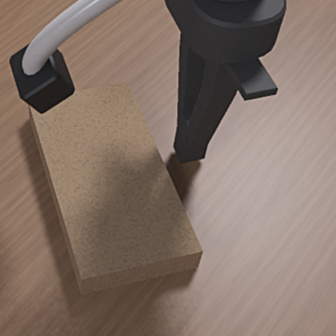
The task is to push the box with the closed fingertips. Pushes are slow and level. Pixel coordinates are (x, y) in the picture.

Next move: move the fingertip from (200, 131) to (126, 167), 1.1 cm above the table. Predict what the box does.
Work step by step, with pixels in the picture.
In the picture, it goes mostly left.
The center of mass is at (106, 177).
The push's line passes through the center of mass.
Pushing left, through the center of mass, slides it with almost no turn.
Answer: It slides along with almost no turn.
